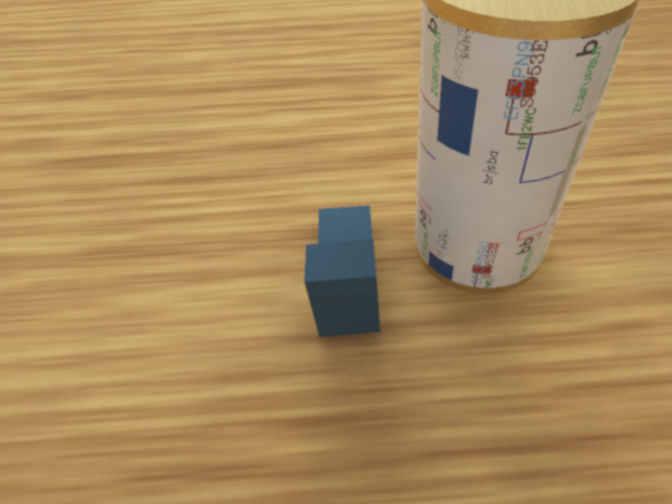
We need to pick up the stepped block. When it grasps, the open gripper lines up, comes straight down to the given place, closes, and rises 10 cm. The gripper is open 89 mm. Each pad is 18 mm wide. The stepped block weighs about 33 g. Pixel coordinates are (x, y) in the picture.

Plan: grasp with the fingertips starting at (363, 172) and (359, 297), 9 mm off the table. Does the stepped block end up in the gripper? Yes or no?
No
